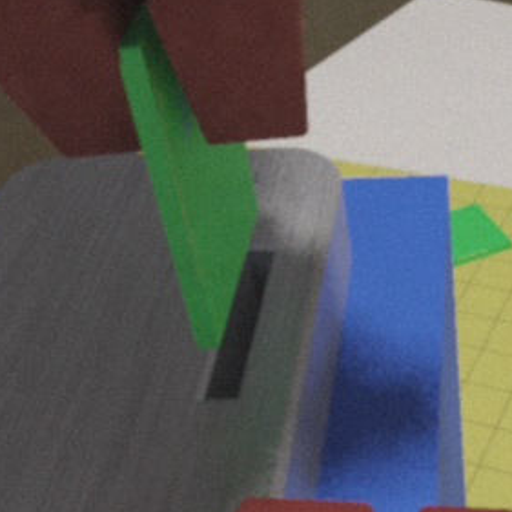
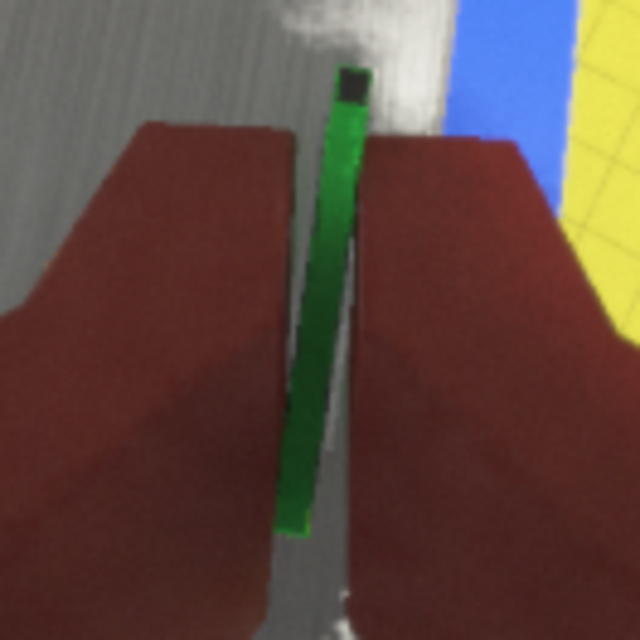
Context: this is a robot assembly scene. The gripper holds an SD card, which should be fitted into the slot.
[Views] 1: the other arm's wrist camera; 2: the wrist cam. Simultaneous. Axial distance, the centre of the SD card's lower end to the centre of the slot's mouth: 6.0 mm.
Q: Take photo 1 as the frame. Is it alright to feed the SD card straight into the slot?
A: Yes. It's lined up and straight, so push it straight in.
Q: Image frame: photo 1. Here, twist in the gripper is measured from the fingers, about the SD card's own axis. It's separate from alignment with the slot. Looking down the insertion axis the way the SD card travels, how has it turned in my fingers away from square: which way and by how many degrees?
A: Clockwise, 6 degrees
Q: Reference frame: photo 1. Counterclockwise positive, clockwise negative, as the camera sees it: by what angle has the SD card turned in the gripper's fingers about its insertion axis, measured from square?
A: -6°
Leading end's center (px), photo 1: (231, 274)
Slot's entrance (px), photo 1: (241, 314)
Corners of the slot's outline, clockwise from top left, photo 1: (245, 246), (274, 245), (236, 395), (202, 395)
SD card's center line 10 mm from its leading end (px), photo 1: (212, 196)
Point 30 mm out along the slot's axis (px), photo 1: (185, 67)
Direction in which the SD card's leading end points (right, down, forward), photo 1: [0.08, 0.77, 0.63]
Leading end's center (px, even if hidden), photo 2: (325, 280)
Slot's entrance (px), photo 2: (326, 274)
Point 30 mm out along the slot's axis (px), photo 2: (327, 278)
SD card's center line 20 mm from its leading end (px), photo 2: (324, 284)
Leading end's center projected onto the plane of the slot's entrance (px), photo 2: (325, 280)
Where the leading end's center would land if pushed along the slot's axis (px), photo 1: (240, 317)
